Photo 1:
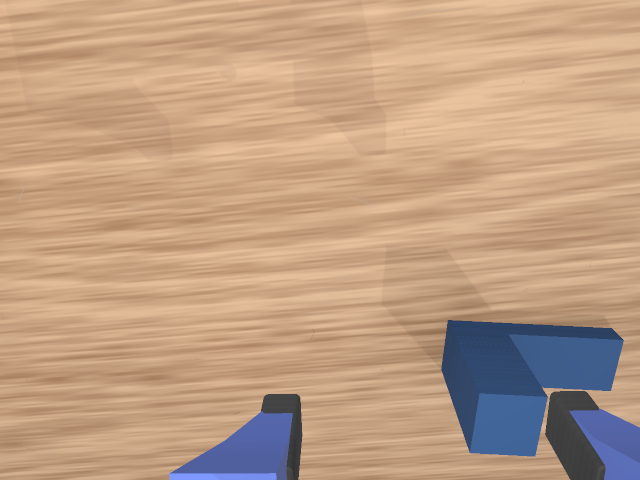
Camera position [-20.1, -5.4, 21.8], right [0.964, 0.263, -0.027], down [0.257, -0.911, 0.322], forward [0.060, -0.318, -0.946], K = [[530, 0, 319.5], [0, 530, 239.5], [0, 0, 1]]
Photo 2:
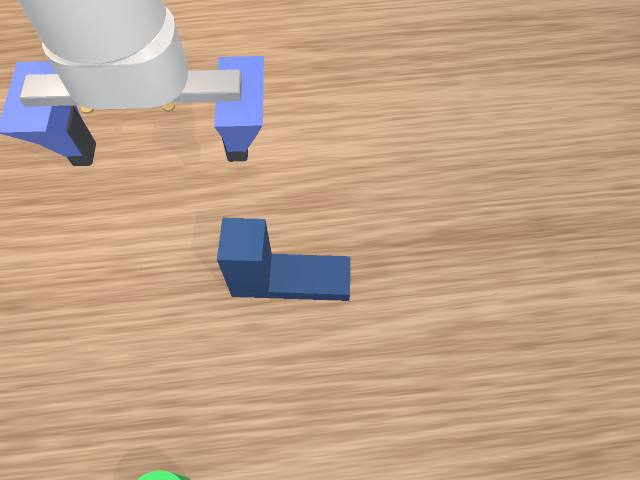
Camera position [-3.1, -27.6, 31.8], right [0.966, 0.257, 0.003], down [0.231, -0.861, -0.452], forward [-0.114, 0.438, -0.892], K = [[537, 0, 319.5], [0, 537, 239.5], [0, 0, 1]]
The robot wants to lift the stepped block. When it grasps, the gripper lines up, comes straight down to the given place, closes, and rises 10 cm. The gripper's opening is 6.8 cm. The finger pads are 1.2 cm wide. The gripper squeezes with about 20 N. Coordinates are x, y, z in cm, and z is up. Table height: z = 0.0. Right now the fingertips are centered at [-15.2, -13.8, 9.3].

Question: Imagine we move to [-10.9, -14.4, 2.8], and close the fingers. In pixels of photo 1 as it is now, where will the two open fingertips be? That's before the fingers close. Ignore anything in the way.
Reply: [408, 351] and [578, 349]

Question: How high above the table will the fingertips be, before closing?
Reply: 2.8 cm

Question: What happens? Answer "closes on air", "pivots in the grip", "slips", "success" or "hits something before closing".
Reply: success

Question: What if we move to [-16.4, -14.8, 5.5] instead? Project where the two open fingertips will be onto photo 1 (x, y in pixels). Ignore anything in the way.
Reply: [267, 362] and [461, 360]
